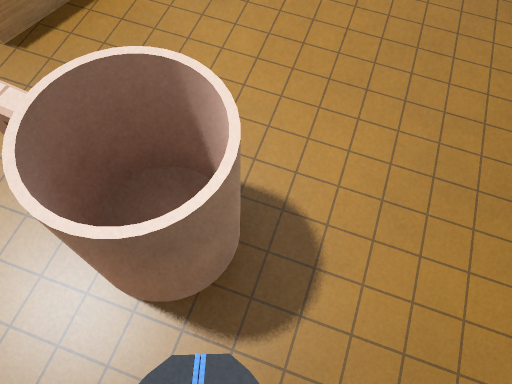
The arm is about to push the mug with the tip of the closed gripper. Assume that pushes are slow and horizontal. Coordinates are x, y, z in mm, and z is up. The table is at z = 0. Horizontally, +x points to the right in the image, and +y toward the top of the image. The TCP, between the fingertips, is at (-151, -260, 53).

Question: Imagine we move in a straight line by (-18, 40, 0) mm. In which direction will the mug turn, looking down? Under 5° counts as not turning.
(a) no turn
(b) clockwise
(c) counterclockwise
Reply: a

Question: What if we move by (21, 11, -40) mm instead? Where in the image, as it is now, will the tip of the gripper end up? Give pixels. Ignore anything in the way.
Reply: (265, 341)

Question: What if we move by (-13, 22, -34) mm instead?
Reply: (179, 309)

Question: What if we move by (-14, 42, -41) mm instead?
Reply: (182, 264)

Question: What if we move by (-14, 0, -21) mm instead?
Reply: (164, 367)

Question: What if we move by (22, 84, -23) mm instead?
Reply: (268, 160)

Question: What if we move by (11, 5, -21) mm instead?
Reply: (239, 353)
